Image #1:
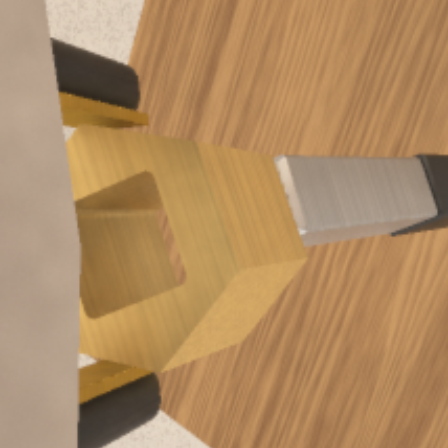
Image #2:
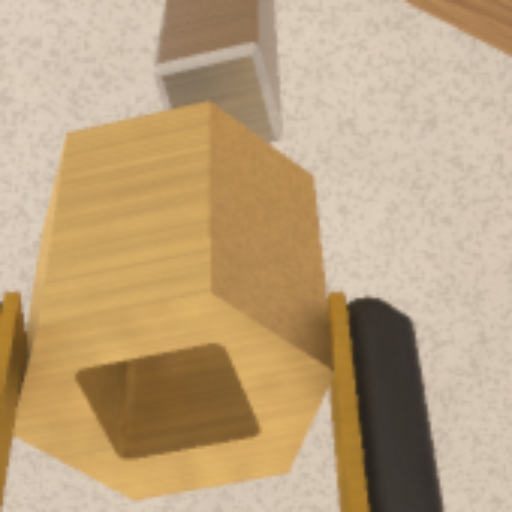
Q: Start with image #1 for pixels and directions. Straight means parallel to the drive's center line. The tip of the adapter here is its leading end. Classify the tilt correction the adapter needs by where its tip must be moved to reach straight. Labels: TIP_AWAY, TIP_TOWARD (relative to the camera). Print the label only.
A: TIP_TOWARD
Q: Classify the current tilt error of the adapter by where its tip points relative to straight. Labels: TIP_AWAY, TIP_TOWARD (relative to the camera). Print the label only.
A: TIP_AWAY
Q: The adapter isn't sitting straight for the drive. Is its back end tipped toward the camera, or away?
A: Toward
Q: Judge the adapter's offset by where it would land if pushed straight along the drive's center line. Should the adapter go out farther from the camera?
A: Yes
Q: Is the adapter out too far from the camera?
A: No
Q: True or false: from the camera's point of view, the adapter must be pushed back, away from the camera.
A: True
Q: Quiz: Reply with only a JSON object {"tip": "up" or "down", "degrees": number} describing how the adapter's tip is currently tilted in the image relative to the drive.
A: {"tip": "down", "degrees": 2}
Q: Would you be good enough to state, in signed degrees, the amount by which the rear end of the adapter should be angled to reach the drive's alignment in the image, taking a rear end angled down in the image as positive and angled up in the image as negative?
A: +2°
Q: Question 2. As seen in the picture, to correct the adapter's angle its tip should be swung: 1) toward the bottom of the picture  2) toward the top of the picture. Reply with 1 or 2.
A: 2
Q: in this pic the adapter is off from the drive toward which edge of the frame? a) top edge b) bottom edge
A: b
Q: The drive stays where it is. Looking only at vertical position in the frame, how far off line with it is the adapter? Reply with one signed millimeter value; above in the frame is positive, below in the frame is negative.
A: -4 mm
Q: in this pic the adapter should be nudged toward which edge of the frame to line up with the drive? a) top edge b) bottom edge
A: a
